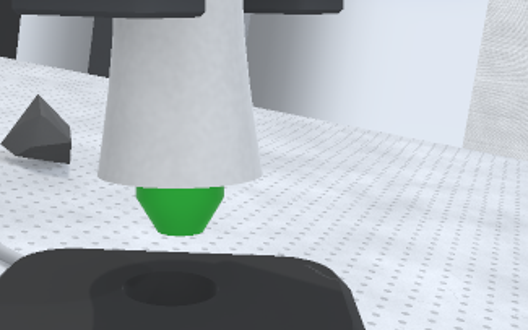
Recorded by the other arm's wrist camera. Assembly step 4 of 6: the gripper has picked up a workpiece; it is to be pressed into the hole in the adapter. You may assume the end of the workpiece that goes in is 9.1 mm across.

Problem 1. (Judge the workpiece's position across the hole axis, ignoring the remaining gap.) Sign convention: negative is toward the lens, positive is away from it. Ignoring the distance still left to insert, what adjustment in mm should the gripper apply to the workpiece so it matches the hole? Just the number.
-5.0
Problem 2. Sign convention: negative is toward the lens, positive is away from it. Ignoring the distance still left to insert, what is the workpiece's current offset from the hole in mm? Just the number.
5.0
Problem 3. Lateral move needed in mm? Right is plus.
-1.0 mm
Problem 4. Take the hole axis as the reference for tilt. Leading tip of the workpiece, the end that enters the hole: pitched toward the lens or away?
Toward the lens
